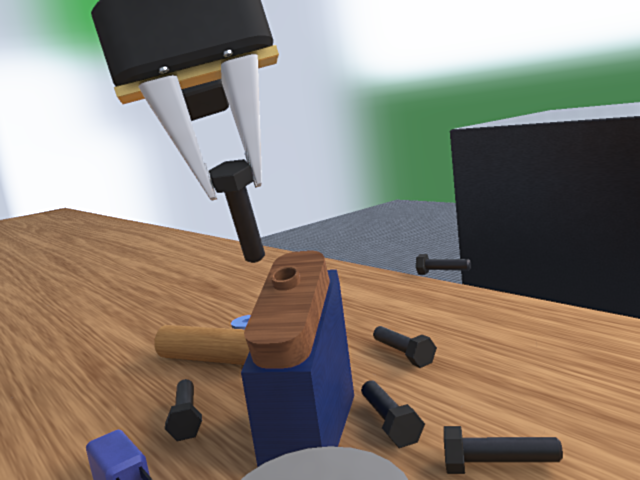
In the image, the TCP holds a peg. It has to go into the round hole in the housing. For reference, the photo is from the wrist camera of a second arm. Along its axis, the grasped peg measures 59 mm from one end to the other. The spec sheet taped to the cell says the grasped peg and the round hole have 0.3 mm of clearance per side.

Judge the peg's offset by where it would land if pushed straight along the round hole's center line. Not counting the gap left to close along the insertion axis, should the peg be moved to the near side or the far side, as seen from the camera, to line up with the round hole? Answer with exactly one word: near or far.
near
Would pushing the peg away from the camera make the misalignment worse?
Yes
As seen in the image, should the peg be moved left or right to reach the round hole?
Right
